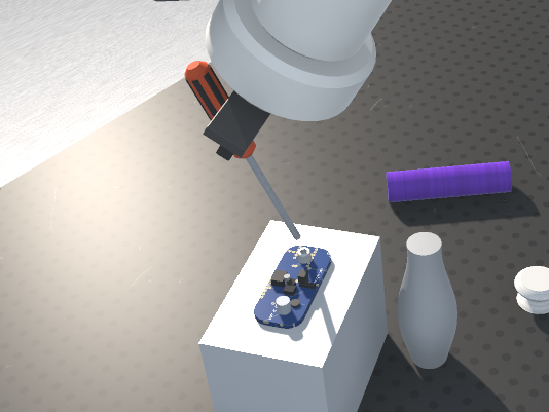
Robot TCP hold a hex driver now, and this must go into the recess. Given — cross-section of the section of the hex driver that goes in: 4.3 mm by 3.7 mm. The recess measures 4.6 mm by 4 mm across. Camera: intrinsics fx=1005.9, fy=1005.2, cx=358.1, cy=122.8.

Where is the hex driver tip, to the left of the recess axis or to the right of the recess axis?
left

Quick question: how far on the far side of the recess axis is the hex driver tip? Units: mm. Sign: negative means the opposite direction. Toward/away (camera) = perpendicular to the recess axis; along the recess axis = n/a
6.9

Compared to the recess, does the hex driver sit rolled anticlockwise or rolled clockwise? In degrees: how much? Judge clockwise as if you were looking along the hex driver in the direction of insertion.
Can't tell exactly from this view: somewhere between 30° clockwise and 19° anticlockwise. I'd look again from closer, or from another side.

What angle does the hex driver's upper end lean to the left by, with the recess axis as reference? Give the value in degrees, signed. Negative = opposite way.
18

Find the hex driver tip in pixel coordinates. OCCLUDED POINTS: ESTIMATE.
(298, 237)

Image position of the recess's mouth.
(303, 251)

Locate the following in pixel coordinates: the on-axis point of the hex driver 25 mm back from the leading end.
(279, 208)

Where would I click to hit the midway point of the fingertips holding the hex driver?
(235, 138)

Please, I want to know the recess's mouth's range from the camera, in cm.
58.7 cm

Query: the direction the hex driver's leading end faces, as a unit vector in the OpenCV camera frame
[0.38, 0.74, 0.55]

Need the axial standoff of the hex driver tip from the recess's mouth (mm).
4.7

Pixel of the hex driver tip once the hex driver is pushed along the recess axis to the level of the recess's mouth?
(298, 244)

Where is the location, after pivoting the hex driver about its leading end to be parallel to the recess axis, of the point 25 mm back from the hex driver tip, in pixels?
(293, 204)
